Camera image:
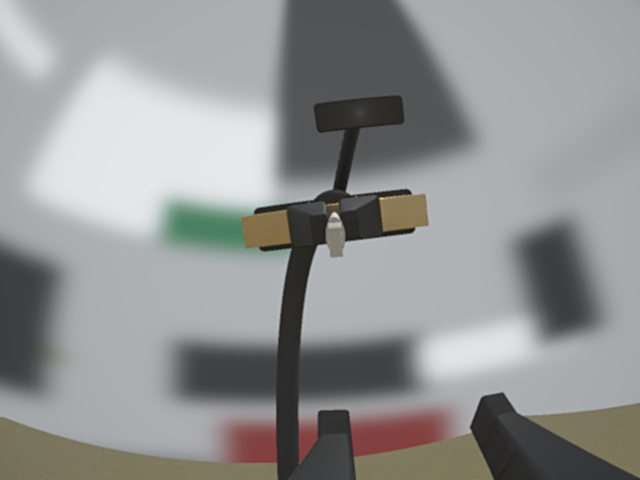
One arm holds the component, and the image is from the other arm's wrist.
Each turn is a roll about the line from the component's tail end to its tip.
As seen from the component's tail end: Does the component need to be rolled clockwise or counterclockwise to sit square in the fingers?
clockwise

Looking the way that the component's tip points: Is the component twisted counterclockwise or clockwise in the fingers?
counterclockwise
